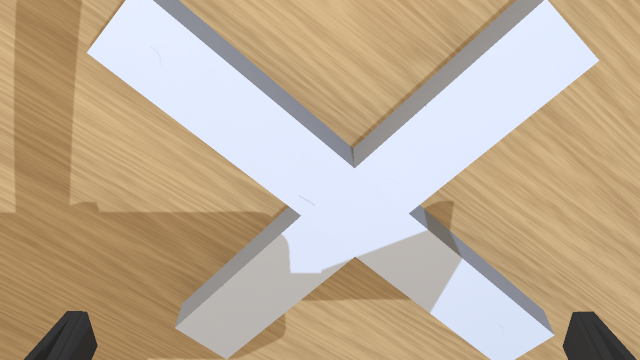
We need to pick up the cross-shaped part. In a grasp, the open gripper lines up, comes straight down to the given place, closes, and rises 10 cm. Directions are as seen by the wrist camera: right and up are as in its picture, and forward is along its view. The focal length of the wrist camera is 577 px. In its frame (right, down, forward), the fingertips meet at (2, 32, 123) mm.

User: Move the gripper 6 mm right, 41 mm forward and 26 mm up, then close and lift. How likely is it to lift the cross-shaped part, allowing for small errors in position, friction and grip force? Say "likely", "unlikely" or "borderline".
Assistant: likely
